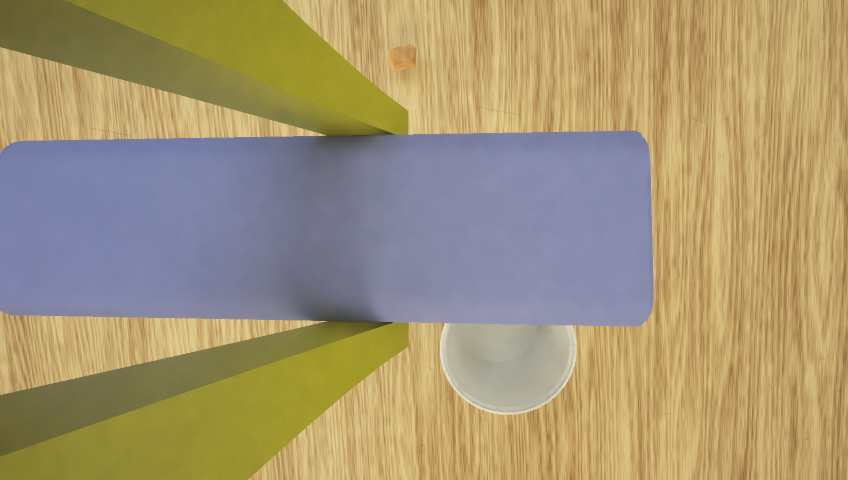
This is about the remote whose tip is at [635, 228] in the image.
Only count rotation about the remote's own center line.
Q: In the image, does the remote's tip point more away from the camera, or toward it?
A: away
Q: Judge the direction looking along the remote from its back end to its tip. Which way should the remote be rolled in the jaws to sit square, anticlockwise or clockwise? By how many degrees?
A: clockwise, 3.7°
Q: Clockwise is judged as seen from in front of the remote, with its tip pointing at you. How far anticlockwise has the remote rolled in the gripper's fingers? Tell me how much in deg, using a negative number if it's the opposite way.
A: -3.7
